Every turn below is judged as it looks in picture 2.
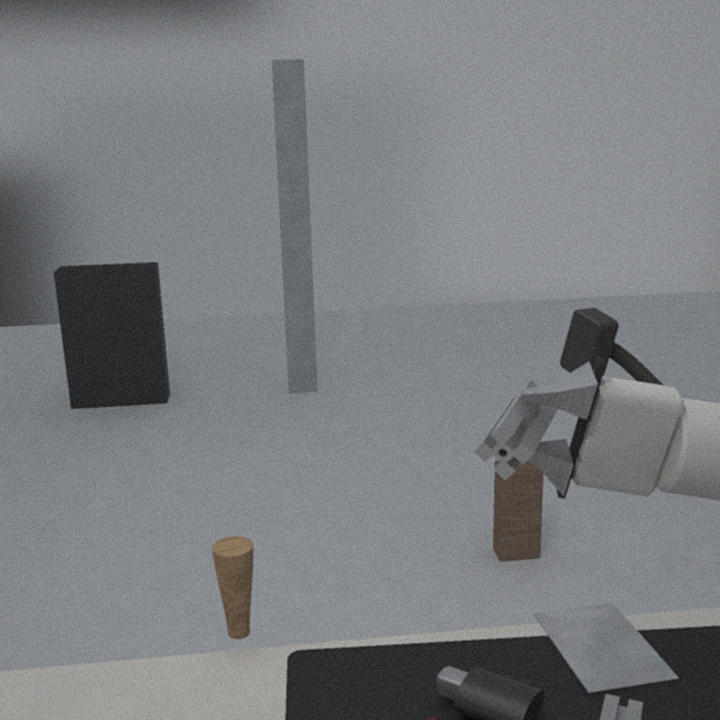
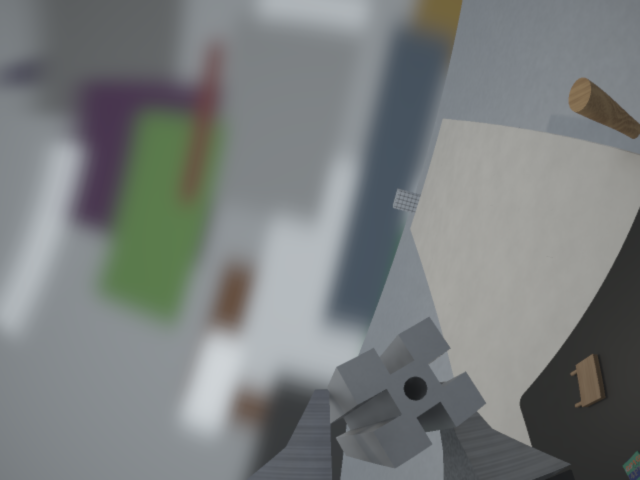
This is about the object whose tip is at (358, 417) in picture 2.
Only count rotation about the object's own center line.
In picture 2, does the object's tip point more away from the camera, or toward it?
away

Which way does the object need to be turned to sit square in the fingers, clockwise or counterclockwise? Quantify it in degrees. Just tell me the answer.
clockwise, 27 degrees

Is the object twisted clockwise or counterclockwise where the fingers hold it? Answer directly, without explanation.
counterclockwise
